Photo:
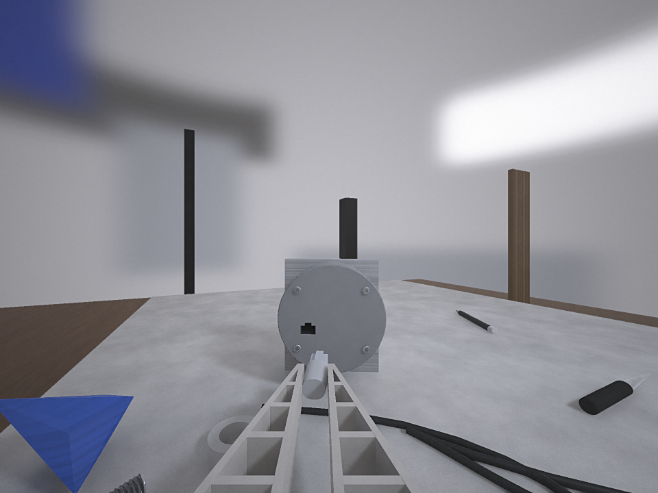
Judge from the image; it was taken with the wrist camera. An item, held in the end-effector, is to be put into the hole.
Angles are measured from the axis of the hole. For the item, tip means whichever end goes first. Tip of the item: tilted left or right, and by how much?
Right by 3°
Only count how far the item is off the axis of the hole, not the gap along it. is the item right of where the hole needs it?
yes
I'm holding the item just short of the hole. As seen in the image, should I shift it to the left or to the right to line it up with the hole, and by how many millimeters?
To the left, 12.7 mm
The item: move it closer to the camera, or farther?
Closer
